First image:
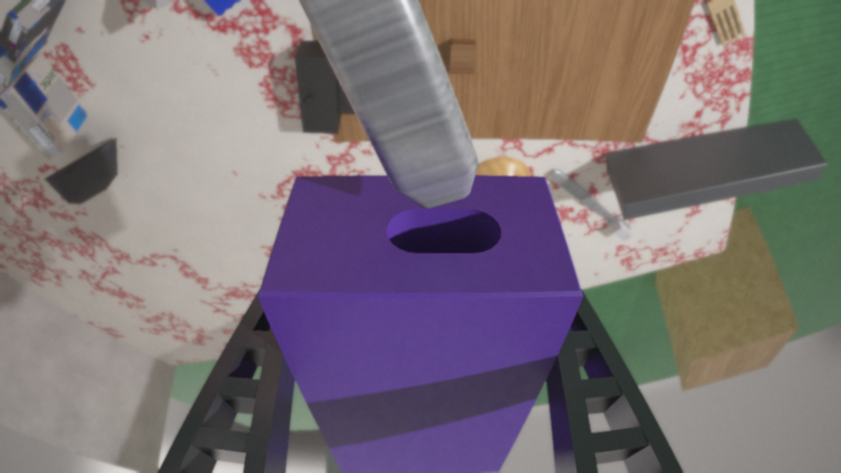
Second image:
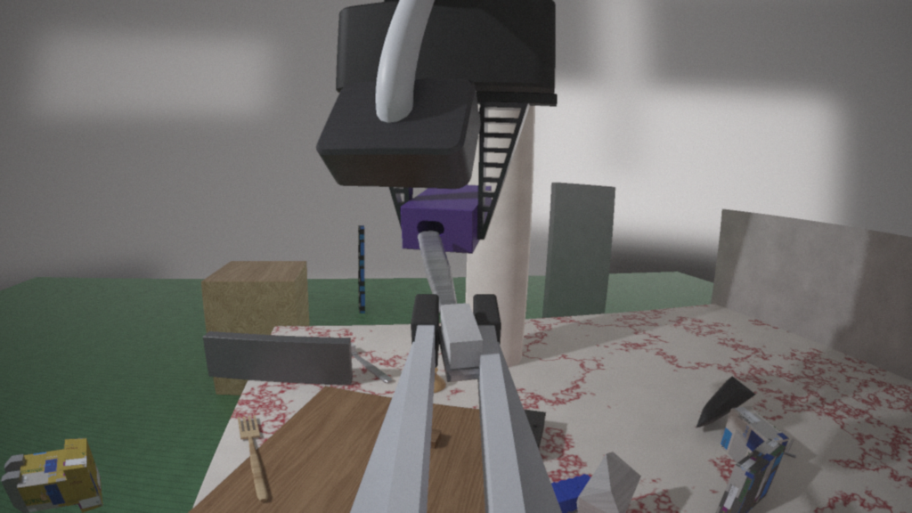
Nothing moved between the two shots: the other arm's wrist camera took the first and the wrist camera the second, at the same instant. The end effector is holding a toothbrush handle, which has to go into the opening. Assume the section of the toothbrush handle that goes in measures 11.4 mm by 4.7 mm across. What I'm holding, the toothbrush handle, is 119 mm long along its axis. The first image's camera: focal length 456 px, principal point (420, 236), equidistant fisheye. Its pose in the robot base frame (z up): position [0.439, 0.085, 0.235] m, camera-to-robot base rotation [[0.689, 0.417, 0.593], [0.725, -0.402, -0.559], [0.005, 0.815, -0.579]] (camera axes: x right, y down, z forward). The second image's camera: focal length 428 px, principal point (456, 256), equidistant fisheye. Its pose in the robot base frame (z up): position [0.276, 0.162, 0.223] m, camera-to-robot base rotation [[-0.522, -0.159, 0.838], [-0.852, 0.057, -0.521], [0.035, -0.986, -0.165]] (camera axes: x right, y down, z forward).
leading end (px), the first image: (445, 197)
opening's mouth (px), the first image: (444, 229)
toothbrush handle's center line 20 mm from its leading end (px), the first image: (384, 58)
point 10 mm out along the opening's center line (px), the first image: (447, 168)
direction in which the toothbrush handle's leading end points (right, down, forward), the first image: [0.35, 0.71, 0.61]
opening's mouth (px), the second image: (430, 228)
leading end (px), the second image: (428, 233)
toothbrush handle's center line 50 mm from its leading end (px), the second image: (438, 273)
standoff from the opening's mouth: 4 mm
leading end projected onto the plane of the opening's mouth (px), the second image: (430, 231)
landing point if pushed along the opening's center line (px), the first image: (444, 221)
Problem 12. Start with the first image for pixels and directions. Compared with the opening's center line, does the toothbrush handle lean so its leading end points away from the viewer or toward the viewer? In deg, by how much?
toward, 2 degrees
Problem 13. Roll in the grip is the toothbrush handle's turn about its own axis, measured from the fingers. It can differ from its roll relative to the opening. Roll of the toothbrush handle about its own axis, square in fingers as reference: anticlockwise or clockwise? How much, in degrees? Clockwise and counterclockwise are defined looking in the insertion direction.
0 degrees
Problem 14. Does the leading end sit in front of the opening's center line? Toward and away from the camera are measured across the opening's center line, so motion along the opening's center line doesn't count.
no
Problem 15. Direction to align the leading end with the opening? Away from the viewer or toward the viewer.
toward
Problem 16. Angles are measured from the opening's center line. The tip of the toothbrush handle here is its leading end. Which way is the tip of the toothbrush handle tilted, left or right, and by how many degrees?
Right, 21 degrees
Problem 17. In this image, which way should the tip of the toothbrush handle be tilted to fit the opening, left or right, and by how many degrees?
Left, 21 degrees
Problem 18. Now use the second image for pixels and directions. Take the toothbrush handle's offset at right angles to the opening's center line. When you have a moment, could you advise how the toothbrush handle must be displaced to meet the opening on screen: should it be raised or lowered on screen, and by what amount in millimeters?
Raised, 2 mm
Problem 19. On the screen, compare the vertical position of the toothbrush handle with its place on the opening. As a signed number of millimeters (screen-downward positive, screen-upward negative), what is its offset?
+2 mm
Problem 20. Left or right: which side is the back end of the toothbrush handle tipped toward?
Right
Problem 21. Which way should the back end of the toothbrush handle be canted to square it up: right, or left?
It should be canted left.
